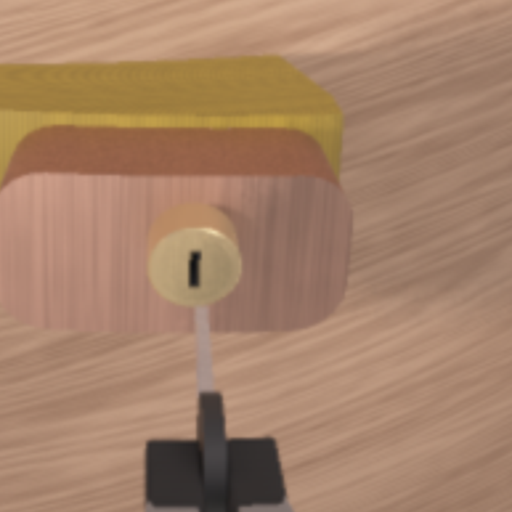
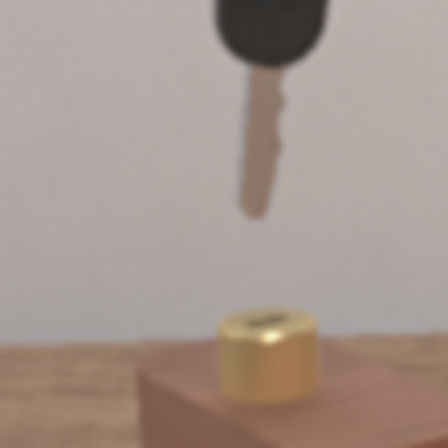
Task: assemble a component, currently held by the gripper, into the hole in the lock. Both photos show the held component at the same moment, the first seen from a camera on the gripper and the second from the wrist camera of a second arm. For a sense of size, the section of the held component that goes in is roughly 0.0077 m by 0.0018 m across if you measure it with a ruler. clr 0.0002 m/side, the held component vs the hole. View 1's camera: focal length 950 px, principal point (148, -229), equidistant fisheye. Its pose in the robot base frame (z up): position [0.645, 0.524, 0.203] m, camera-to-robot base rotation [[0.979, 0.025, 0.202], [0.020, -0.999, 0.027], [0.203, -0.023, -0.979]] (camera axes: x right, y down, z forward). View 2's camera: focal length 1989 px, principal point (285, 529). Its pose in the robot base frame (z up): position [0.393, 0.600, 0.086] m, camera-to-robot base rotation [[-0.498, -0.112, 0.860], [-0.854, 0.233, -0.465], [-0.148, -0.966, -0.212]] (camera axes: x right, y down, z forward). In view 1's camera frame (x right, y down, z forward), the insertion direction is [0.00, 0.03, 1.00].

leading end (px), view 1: (200, 312)
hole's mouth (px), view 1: (194, 269)
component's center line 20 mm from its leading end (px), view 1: (205, 393)
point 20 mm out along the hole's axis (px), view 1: (200, 324)
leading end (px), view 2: (255, 219)
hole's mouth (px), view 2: (266, 322)
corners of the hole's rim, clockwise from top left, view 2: (243, 324), (283, 316), (290, 319), (249, 327)
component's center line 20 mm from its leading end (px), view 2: (265, 96)
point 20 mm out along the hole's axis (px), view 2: (261, 205)
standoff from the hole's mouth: 17.9 mm
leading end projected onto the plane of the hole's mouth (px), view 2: (261, 323)
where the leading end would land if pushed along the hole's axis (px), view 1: (195, 263)
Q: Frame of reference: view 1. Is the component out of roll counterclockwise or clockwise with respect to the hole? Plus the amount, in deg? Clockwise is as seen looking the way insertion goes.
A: 0°
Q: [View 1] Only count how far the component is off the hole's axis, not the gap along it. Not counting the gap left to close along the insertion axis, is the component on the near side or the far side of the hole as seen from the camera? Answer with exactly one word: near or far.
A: near
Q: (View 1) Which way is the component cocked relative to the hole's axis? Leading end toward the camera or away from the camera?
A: toward
